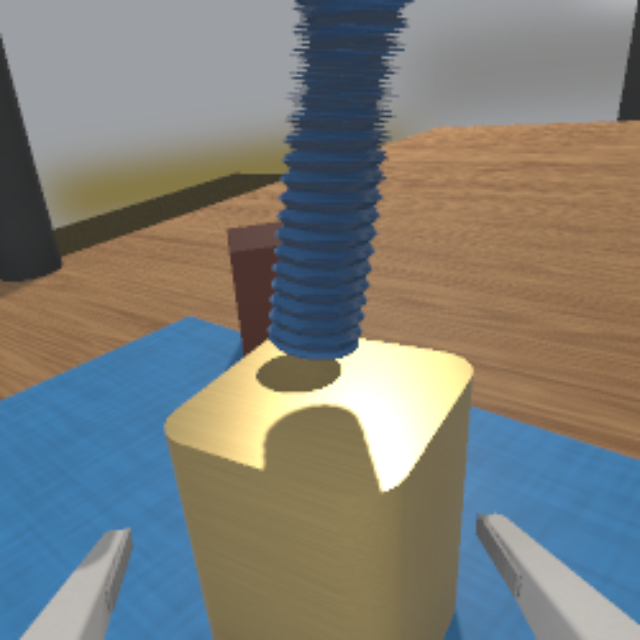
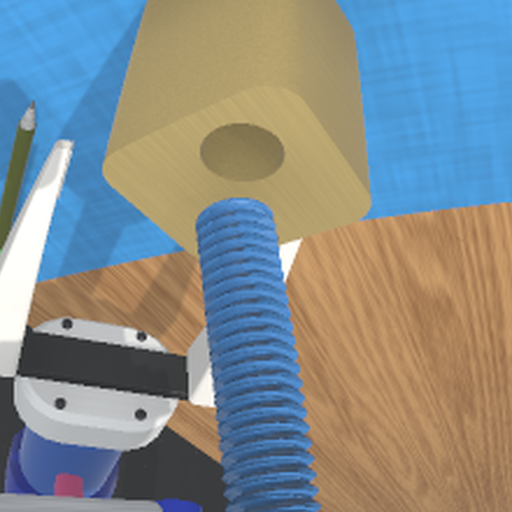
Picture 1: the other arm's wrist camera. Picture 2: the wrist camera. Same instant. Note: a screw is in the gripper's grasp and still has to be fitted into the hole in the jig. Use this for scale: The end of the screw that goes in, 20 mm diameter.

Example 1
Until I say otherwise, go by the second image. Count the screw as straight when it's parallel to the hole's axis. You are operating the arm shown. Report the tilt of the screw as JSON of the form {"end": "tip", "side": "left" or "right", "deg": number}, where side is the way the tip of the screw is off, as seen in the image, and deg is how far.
{"end": "tip", "side": "left", "deg": 10}
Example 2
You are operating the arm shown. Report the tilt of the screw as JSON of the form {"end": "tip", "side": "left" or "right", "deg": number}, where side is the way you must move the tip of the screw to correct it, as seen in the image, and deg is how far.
{"end": "tip", "side": "right", "deg": 10}
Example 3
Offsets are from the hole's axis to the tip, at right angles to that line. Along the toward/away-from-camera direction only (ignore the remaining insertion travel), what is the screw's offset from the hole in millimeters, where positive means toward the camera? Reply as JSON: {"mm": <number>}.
{"mm": -11.0}
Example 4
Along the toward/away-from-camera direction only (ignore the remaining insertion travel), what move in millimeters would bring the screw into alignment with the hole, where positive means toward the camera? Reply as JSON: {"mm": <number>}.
{"mm": 11.0}
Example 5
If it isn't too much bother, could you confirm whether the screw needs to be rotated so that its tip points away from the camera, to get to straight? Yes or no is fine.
Yes
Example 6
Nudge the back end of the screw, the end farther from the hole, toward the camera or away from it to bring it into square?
Toward the camera
